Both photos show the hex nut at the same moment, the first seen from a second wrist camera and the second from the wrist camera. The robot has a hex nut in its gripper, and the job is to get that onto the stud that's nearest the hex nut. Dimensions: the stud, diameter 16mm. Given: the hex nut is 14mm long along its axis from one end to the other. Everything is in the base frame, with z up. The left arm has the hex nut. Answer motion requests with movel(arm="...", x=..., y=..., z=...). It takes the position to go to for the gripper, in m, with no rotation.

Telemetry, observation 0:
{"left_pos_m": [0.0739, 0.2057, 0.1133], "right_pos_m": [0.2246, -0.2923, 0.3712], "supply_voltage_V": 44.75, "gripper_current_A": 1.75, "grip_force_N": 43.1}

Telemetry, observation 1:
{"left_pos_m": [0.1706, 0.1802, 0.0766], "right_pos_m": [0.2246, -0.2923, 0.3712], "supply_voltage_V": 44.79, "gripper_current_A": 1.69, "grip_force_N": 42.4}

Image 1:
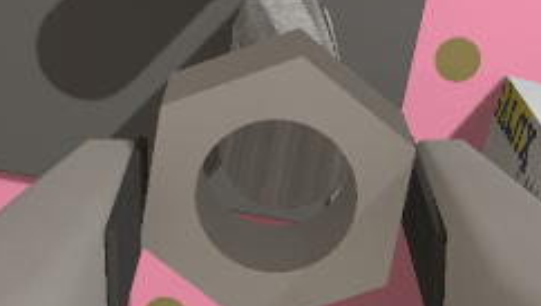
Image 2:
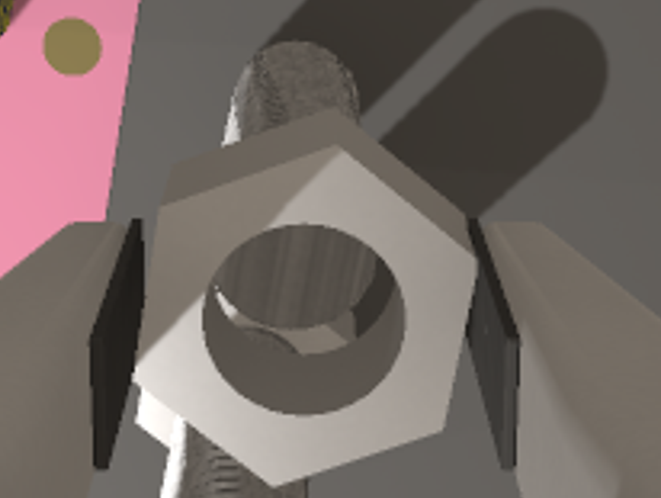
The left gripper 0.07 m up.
movel(arm="left", x=0.1706, y=0.1802, z=0.1466)
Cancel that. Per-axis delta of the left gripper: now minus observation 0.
[0.0967, -0.0255, -0.0367]
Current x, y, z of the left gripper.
[0.1706, 0.1802, 0.0766]
